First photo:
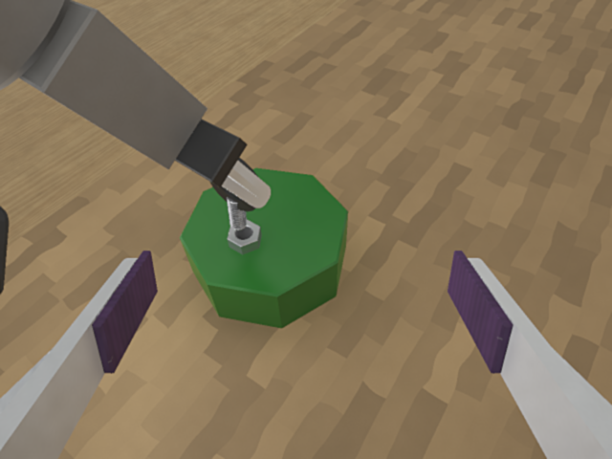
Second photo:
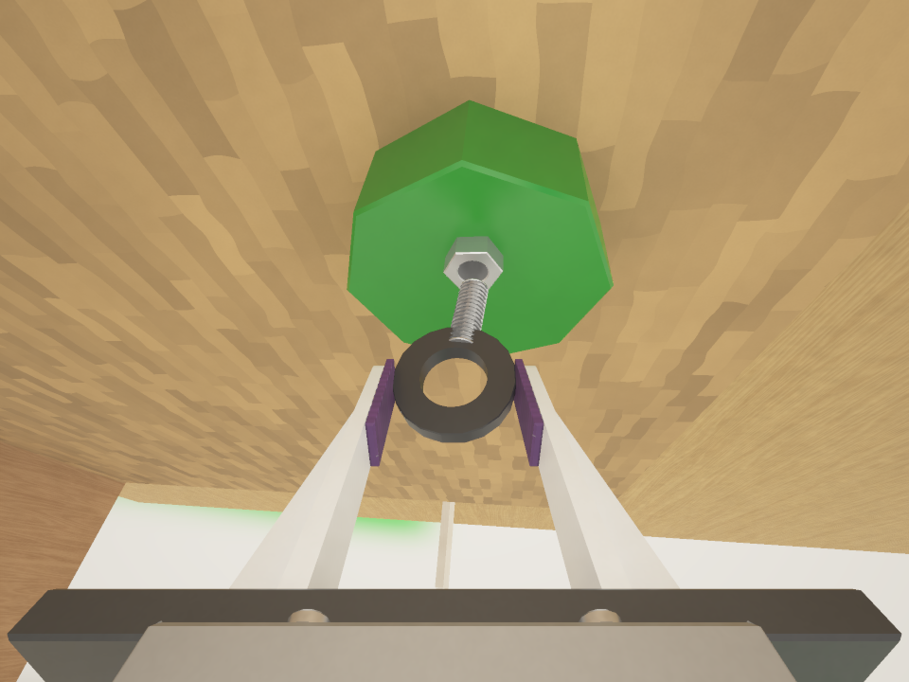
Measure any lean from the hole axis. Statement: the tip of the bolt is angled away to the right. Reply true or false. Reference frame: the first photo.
false
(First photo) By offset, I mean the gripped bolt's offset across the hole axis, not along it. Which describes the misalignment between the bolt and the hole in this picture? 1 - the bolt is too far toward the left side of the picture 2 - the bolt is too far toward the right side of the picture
1
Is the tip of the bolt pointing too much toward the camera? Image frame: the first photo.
No
